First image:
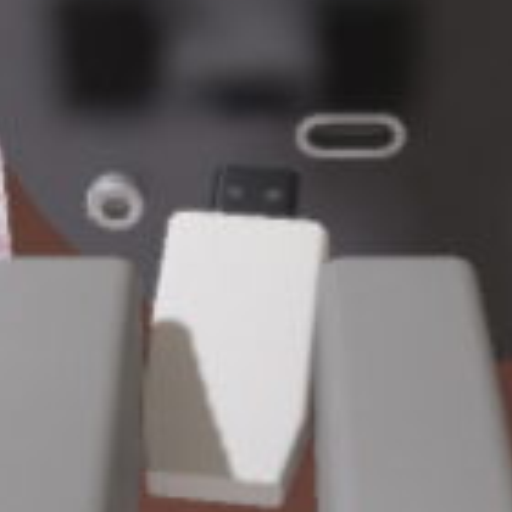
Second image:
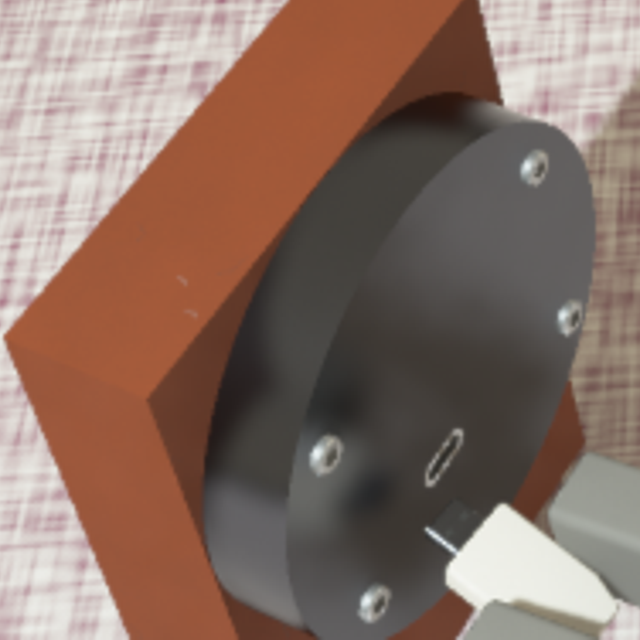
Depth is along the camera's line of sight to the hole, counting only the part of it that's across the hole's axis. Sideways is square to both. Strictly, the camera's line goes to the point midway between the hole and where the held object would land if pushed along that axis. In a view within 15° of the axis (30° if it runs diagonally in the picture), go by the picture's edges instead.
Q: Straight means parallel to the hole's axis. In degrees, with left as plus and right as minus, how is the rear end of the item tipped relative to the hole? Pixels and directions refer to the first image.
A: +7°

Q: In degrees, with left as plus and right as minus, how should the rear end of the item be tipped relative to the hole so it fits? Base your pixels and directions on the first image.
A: -7°

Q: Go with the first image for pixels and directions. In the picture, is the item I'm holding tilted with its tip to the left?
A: No

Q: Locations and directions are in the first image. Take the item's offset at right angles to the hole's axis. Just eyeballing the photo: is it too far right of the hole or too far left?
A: It's too far left.

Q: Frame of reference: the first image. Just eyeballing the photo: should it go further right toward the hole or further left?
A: It should go further right.

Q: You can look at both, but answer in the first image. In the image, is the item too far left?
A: Yes

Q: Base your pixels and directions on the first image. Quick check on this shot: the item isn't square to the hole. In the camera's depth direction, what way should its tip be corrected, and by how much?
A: Away from the camera, 17°

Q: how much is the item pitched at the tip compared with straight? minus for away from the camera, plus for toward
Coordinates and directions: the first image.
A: +17°

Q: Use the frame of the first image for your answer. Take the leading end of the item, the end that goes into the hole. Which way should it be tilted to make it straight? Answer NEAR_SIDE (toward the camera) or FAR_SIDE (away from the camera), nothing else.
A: FAR_SIDE
